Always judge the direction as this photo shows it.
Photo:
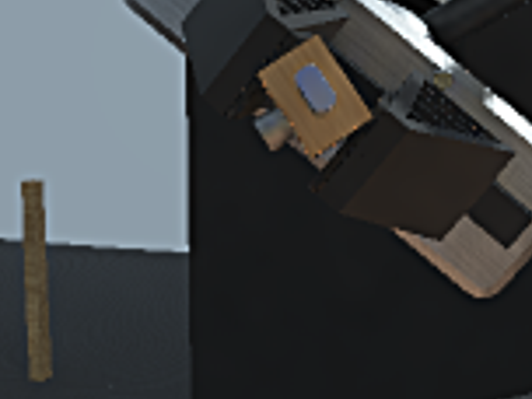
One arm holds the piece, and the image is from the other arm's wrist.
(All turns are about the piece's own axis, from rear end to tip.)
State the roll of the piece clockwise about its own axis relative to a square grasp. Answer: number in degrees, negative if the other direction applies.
17
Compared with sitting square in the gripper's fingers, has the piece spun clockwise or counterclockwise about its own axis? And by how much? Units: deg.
clockwise, 17°
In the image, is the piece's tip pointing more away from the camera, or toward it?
toward
